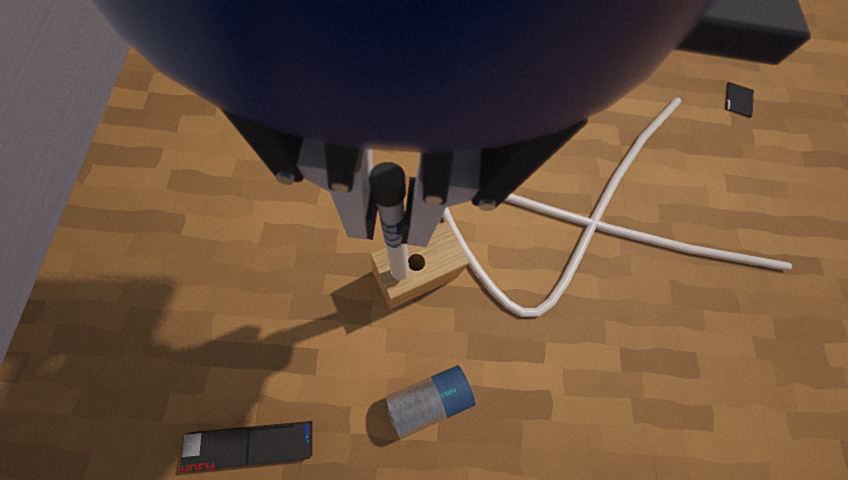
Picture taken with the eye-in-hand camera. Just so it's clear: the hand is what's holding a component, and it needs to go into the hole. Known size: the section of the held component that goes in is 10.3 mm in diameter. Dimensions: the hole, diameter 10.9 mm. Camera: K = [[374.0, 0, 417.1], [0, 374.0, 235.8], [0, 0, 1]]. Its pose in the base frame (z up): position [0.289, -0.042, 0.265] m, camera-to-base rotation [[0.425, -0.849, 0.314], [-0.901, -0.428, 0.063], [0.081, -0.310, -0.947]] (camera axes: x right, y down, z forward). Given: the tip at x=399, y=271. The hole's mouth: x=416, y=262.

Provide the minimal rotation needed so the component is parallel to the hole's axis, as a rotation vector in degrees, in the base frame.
[7, -3, 0]
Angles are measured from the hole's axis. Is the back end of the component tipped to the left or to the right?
left
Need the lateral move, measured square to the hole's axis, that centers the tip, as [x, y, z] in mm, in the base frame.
[11.0, -5.9, 0.0]
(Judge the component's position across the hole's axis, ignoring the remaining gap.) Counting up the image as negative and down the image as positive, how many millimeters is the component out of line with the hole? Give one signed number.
+7 mm
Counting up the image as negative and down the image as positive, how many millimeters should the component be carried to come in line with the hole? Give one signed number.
-7 mm
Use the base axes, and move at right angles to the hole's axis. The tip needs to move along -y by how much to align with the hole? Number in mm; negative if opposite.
6
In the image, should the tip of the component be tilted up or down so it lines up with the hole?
up
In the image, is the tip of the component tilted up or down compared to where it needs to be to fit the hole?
down
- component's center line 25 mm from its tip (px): x=397, y=256
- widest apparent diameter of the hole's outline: 18 px
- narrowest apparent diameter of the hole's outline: 17 px
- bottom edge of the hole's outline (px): x=416, y=271
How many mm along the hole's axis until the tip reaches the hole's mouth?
Unclear when looking along the axis: roughly 0 to 10 mm. A side view would settle it.
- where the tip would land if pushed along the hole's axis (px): x=399, y=274
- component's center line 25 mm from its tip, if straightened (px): x=401, y=261
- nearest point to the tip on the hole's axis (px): x=417, y=259
